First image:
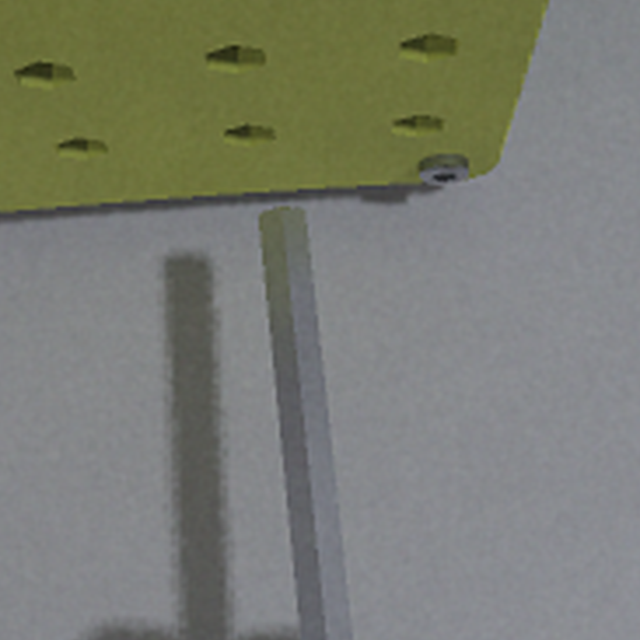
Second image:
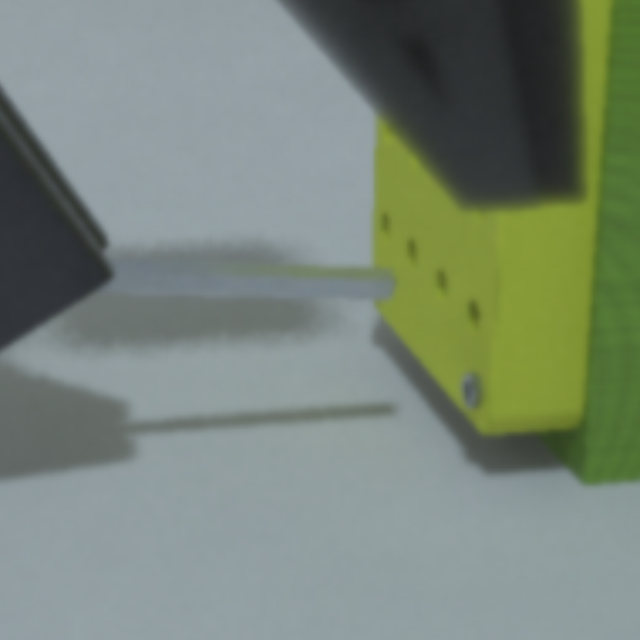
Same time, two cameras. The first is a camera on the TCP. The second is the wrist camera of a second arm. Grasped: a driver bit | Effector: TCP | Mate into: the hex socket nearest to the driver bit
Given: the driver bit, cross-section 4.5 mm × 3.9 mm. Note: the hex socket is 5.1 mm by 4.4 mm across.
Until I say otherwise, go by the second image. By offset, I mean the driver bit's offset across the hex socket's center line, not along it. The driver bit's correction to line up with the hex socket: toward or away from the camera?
Away
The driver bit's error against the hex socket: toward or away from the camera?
Toward
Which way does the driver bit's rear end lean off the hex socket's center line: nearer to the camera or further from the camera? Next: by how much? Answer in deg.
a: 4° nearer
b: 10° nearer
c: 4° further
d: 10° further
a
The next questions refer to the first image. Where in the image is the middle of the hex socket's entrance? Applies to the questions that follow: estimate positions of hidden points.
(249, 136)
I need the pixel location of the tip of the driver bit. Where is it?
(282, 215)
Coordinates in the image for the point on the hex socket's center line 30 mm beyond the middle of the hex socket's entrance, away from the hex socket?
(266, 483)
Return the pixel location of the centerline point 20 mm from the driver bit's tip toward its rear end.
(306, 447)
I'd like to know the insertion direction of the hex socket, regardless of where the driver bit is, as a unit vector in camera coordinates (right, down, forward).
[-0.05, -0.98, 0.17]
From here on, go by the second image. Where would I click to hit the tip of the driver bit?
(390, 283)
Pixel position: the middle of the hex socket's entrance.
(441, 284)
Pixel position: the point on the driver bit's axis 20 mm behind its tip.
(244, 280)
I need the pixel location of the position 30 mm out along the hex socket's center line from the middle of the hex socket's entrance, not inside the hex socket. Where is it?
(222, 294)
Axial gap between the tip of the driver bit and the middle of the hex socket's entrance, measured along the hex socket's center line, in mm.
7.9 mm
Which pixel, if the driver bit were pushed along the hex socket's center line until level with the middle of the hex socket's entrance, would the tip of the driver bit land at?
(446, 281)
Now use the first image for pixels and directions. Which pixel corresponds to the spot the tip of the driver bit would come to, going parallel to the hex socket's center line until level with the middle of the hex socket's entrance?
(277, 128)
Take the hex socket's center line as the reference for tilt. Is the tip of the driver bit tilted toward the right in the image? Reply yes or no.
no
